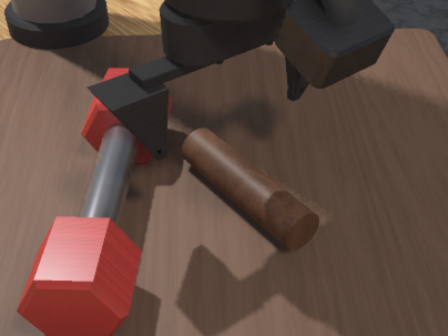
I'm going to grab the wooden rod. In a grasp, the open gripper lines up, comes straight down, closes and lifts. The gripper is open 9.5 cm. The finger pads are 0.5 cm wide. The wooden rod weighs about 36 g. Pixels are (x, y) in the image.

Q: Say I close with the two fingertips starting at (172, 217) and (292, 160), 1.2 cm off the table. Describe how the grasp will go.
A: It's held firmly, and lifts cleanly.
